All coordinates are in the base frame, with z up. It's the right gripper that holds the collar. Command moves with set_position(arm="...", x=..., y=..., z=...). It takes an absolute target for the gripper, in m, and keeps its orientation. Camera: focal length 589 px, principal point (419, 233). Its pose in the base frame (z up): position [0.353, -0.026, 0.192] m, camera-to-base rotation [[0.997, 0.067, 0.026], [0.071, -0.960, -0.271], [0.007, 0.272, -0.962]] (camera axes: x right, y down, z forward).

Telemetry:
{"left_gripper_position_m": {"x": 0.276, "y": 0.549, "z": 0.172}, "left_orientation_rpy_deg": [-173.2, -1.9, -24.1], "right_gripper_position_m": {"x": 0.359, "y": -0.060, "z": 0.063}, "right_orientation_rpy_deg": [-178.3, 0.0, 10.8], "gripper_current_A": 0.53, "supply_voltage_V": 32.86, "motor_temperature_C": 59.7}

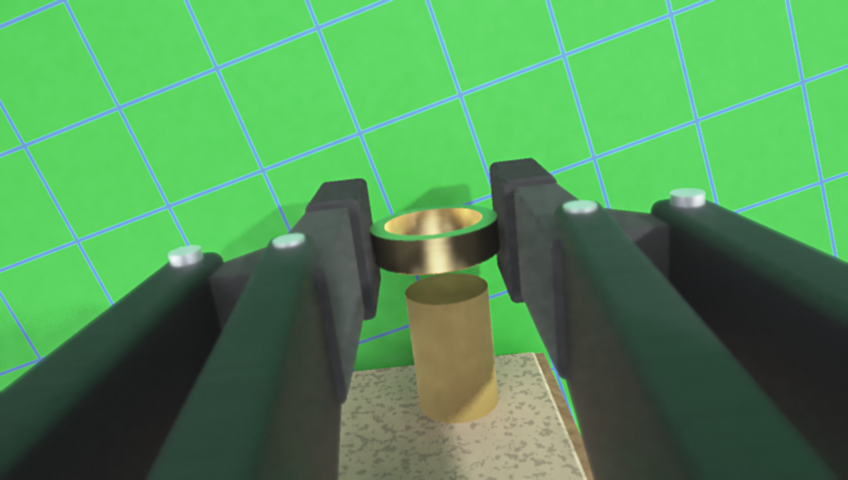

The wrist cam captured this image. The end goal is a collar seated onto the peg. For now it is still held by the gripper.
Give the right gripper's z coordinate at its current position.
0.063
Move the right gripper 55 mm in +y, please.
set_position(arm="right", x=0.359, y=-0.005, z=0.063)
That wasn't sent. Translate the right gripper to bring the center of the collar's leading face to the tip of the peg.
set_position(arm="right", x=0.362, y=-0.068, z=0.062)
